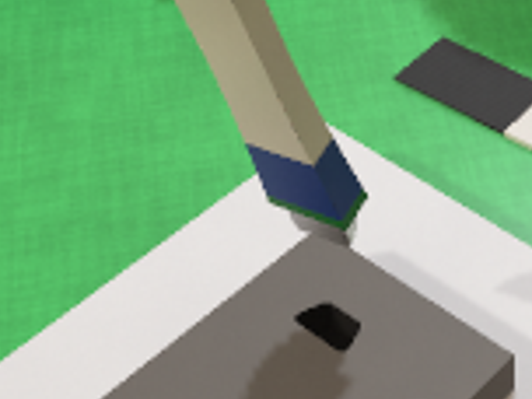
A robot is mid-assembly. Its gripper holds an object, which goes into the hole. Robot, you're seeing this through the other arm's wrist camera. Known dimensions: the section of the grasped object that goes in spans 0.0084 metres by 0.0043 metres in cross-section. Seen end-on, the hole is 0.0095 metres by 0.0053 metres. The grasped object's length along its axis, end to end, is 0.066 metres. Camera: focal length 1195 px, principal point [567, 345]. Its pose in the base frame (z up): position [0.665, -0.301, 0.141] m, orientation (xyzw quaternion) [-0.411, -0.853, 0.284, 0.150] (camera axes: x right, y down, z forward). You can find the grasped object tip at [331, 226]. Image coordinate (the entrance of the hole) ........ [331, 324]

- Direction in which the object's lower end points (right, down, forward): [0.11, 0.47, 0.87]
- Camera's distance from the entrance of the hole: 16.1 cm
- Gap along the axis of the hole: 12 mm
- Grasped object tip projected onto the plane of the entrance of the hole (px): [343, 287]

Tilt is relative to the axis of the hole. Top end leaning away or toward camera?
toward

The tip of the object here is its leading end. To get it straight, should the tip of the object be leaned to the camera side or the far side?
Lean it 7° to the camera side.

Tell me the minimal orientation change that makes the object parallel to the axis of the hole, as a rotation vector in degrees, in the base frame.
[0, -12, 0]

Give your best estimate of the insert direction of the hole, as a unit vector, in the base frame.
[0.00, 0.00, -1.00]

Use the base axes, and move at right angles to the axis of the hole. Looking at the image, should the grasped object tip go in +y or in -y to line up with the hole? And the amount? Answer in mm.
+y, 3 mm

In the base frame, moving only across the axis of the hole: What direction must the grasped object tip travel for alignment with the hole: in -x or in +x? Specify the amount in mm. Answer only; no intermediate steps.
+x, 6 mm

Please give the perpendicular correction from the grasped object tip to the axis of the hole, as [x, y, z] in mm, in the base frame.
[5.6, 3.3, 0.0]

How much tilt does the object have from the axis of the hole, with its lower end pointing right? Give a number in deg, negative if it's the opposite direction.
+9

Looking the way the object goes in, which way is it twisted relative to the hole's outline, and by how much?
Counterclockwise, 12°

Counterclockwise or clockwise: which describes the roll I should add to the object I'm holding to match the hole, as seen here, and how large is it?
Clockwise, 12°.

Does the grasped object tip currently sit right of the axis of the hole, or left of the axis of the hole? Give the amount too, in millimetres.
Right, 3 mm

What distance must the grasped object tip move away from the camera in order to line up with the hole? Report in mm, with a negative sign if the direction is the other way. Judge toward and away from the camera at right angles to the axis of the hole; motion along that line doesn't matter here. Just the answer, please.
-6

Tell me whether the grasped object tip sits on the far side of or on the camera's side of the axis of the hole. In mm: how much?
Far side, 6 mm
